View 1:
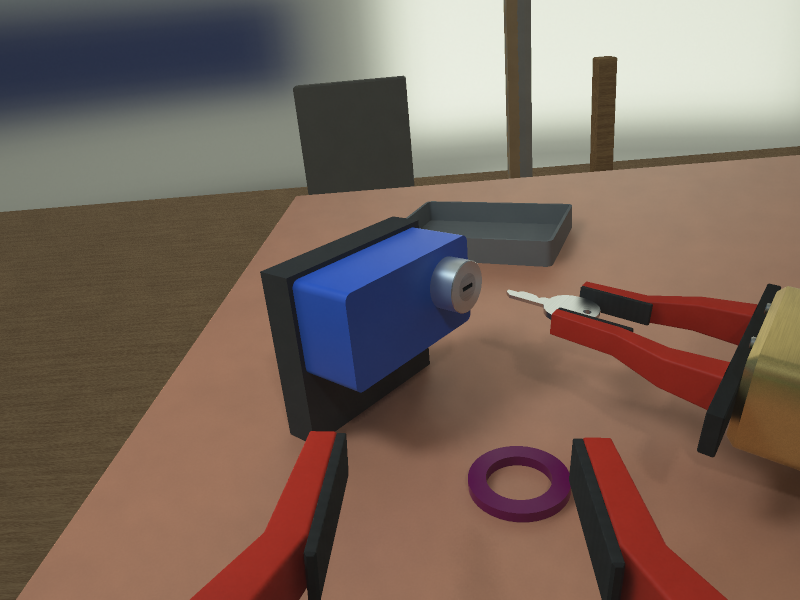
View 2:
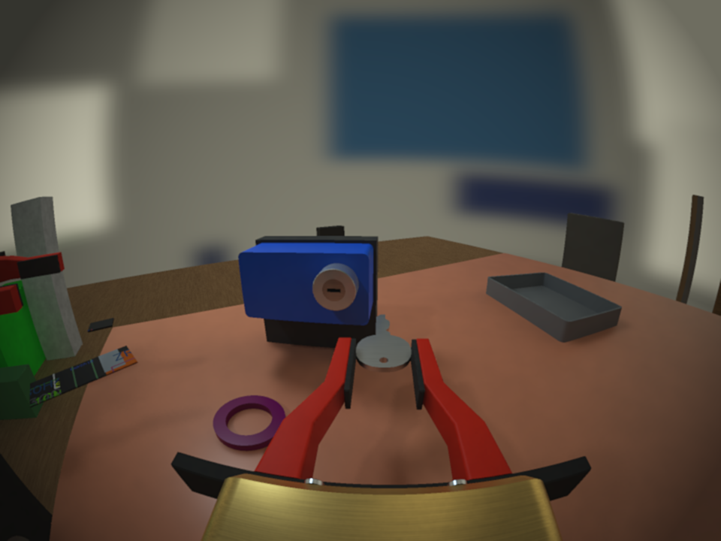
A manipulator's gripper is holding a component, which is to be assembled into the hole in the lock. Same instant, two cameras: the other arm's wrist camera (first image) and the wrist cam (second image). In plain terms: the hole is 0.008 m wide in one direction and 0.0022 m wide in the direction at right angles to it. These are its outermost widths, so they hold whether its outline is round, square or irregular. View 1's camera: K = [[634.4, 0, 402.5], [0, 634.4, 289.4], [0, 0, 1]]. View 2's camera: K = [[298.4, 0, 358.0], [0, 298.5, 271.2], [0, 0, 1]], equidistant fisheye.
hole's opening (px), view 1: (467, 287)
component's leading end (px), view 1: (507, 291)
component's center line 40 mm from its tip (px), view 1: (583, 313)
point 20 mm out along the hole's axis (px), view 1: (504, 295)
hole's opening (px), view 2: (333, 290)
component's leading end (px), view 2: (383, 315)
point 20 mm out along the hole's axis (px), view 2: (325, 303)
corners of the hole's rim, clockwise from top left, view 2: (326, 288), (340, 288), (340, 292), (327, 291)
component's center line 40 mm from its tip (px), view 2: (383, 360)
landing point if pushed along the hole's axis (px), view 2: (383, 312)
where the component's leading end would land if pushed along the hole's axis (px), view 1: (500, 290)
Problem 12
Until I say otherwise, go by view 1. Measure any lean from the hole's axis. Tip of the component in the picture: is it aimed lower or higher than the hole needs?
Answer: higher
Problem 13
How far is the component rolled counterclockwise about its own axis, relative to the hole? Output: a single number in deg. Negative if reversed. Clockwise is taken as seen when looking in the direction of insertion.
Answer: 0
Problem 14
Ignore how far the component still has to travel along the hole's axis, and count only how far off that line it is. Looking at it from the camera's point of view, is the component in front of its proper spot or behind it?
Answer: behind
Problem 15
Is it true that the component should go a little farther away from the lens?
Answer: No
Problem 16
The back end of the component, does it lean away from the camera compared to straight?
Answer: Yes
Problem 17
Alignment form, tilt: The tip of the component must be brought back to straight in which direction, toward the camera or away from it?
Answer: The tip must be brought back 6° away from the camera.
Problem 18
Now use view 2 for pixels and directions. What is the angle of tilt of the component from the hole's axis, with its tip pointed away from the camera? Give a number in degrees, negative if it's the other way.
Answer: -4
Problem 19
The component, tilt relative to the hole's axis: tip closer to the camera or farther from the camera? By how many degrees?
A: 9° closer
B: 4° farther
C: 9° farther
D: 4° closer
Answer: D
